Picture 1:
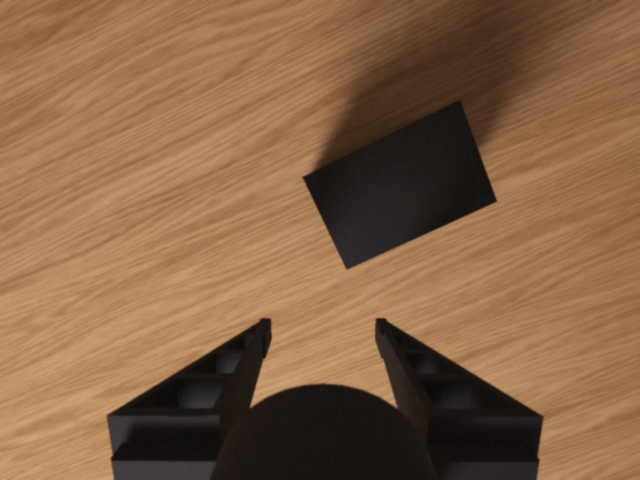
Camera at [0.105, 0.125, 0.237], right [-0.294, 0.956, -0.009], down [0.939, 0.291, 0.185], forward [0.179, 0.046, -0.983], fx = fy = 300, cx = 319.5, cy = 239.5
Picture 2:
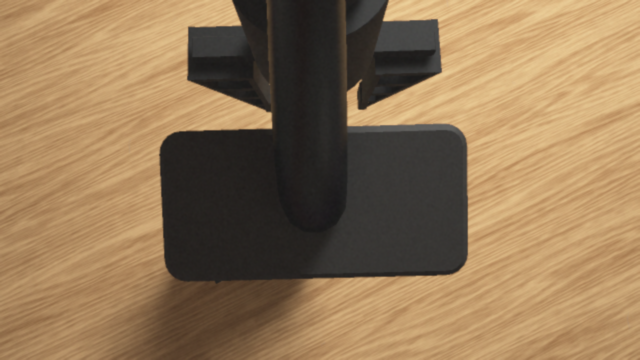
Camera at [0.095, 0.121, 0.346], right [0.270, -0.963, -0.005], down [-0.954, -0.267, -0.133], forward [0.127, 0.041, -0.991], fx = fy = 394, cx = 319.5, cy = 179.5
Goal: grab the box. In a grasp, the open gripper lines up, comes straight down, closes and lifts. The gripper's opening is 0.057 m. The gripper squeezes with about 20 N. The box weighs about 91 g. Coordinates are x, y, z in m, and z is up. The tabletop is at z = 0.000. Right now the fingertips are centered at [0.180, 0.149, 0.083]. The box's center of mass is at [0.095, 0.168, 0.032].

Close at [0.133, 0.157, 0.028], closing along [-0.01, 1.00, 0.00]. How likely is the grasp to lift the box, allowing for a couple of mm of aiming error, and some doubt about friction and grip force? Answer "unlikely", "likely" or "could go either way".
unlikely
